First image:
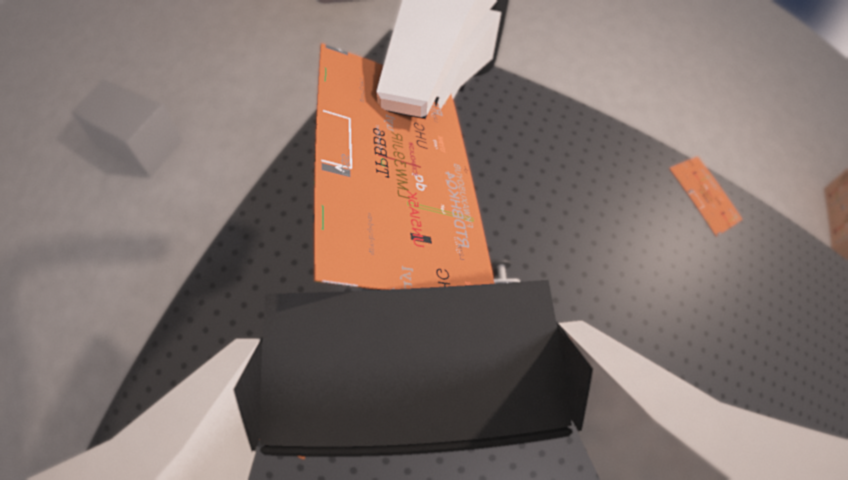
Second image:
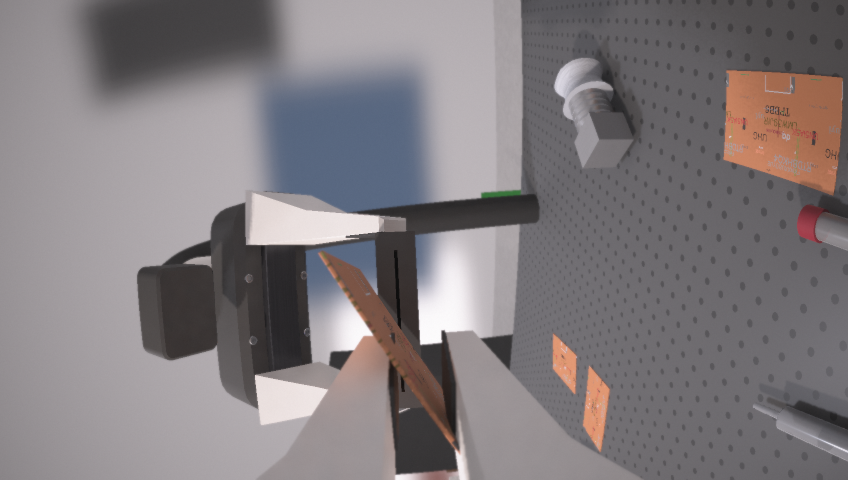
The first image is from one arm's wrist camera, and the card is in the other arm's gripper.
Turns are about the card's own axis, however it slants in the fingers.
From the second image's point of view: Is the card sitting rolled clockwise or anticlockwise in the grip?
Anticlockwise
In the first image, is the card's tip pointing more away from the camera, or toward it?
Toward
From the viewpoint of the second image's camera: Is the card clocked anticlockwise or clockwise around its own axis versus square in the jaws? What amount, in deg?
31 degrees anticlockwise
